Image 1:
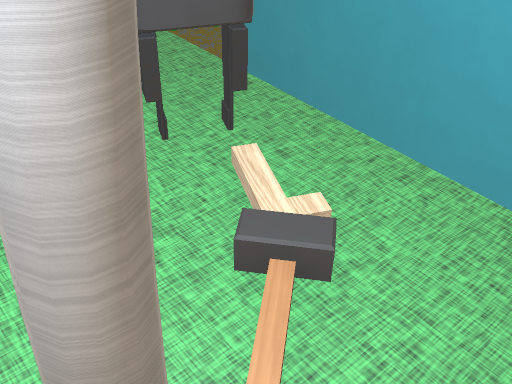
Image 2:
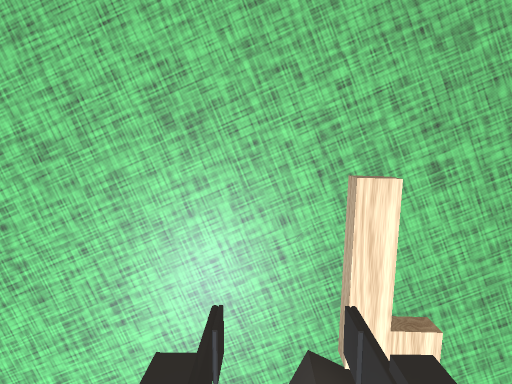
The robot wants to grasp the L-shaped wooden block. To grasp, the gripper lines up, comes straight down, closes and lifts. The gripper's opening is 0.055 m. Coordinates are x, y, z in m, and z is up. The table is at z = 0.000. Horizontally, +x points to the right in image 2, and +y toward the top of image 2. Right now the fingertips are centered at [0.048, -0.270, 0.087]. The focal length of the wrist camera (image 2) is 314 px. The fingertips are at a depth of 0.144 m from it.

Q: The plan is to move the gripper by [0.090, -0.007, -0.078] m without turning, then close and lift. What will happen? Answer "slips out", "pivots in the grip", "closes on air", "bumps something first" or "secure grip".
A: bumps something first

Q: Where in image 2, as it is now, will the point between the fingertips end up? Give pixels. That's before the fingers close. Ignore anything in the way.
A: [404, 277]

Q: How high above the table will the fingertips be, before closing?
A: 0.009 m

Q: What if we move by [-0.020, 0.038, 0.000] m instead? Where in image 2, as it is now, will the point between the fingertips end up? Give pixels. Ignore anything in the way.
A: [240, 247]

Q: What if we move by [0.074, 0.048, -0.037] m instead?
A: [413, 211]
